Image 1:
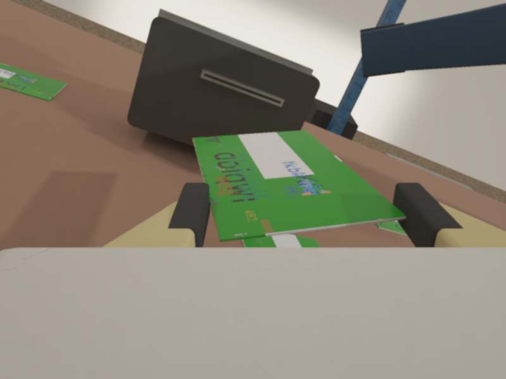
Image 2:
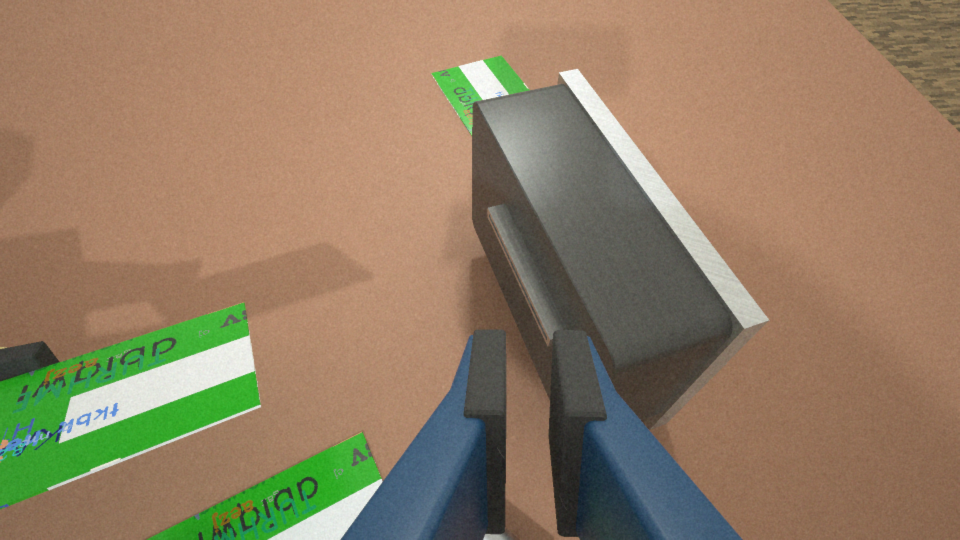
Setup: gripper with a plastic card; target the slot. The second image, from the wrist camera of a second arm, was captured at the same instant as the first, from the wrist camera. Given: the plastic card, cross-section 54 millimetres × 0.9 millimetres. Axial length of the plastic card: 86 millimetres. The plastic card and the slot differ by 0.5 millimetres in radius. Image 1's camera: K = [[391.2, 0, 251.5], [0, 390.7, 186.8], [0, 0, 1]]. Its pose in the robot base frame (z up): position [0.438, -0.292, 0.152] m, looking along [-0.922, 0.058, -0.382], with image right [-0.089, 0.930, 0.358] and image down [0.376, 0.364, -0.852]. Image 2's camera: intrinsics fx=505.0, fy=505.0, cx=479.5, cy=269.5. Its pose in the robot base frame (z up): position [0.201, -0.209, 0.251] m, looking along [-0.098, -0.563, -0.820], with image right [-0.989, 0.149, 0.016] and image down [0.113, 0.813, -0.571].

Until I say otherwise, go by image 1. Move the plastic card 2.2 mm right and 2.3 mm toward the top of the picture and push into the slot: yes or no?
No. Tilt the plastic card's back end 8 degrees left, pivoting on its tip. Twist it 21 degrees clockwise, as seen from its back end. Then make that move, and slide it straight in.
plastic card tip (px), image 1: (250, 134)
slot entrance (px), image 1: (243, 88)
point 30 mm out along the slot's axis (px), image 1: (246, 99)
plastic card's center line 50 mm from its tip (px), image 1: (281, 177)
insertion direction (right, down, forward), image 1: [-0.08, -0.44, 0.90]
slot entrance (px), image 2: (515, 272)
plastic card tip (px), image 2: (251, 347)
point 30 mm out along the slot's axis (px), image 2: (432, 295)
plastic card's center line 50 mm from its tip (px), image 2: (72, 411)
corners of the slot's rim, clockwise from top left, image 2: (489, 214), (546, 336), (545, 338), (489, 218)
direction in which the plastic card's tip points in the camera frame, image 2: [0.89, -0.32, 0.31]
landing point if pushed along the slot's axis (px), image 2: (513, 274)
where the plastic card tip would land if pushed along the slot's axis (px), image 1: (240, 92)

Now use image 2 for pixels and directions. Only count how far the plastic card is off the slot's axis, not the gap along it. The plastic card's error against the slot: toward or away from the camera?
Away

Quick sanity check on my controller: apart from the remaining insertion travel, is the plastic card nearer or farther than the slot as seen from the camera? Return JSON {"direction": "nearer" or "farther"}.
{"direction": "farther"}
